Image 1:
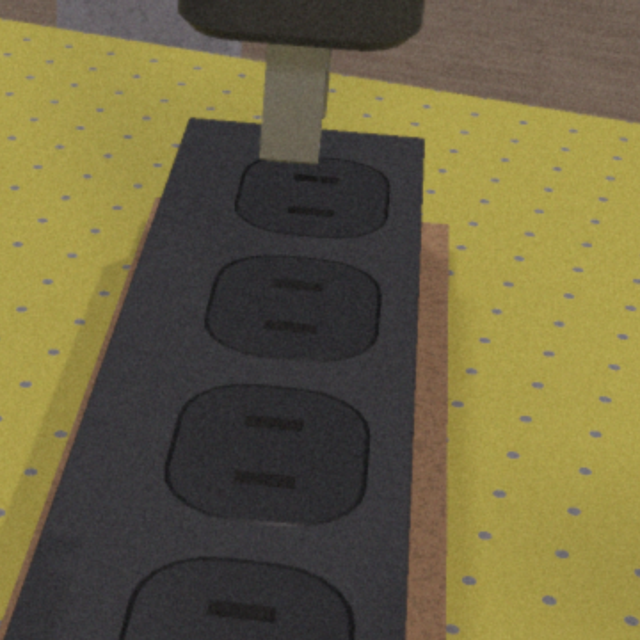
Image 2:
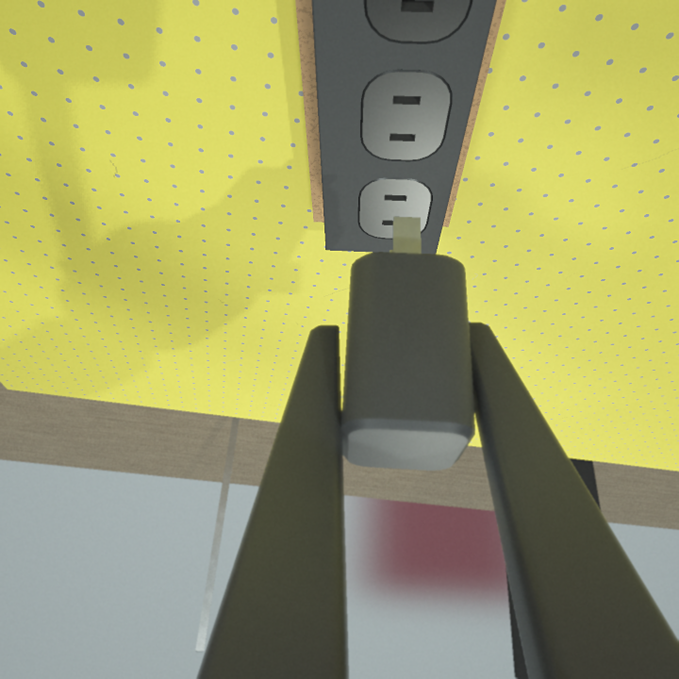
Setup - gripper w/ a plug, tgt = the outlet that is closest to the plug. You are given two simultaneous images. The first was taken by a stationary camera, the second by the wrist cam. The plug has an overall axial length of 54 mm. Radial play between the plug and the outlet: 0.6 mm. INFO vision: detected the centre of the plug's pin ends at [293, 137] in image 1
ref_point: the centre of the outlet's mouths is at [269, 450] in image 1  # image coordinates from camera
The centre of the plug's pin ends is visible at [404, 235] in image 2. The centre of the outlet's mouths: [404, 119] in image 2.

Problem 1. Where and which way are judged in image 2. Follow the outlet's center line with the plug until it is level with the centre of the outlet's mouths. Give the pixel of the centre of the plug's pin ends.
[404, 118]

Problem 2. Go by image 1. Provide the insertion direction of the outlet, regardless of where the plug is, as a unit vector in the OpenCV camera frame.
[-0.03, 0.83, 0.55]

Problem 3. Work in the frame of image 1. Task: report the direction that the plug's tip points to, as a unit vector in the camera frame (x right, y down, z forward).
[-0.03, 0.83, 0.55]

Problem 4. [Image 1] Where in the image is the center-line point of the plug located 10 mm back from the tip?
[300, 51]

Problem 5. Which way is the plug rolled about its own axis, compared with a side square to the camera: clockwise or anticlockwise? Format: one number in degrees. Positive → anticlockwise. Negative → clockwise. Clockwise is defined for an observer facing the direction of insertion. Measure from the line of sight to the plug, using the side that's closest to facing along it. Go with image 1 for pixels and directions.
-3

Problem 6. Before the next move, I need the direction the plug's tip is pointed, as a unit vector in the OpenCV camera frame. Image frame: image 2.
[0.06, -0.88, 0.47]

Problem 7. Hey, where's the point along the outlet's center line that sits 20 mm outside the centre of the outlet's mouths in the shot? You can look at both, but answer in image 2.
[404, 171]

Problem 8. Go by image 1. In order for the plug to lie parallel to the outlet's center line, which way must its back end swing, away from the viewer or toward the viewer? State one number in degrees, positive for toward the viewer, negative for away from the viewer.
0

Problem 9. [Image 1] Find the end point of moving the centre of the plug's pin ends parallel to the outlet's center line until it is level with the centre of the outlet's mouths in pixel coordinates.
[269, 448]

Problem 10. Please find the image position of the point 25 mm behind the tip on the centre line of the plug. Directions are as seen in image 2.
[403, 323]

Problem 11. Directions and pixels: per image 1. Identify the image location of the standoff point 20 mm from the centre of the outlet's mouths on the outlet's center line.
[280, 311]
